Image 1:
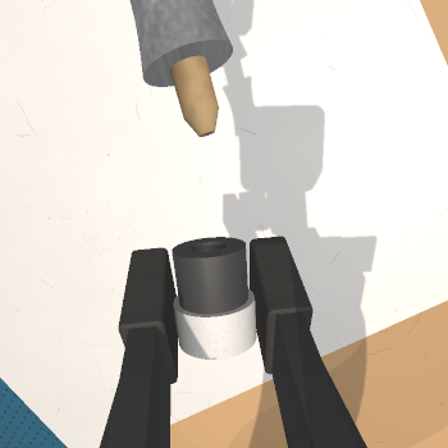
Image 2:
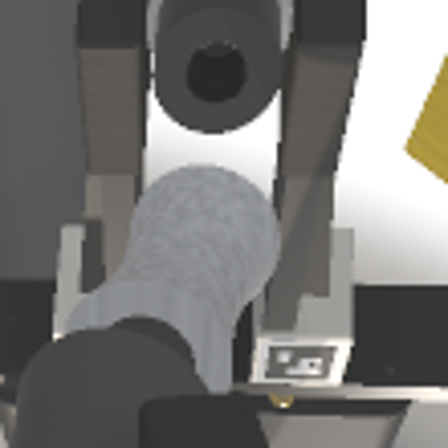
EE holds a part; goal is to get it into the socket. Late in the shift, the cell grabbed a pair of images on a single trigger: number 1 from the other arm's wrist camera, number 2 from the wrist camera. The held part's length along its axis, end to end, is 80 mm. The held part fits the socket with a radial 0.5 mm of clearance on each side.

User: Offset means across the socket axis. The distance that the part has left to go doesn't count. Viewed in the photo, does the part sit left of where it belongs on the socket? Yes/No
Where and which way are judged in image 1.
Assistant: No
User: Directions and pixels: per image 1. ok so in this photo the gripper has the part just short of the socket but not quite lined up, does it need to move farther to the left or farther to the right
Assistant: farther to the left
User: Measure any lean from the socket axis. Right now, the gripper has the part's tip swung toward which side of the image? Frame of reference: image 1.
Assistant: Right
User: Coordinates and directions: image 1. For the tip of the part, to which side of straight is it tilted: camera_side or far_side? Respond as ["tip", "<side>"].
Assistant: ["tip", "camera_side"]
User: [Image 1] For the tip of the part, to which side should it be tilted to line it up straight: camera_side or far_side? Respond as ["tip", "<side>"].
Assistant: ["tip", "far_side"]
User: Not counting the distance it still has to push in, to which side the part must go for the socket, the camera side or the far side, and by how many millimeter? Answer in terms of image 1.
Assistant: To the far side, 2.8 mm.
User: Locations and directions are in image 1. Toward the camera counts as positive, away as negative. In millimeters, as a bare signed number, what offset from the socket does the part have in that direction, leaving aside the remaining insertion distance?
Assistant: 2.8
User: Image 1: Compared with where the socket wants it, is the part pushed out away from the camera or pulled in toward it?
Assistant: Pulled in
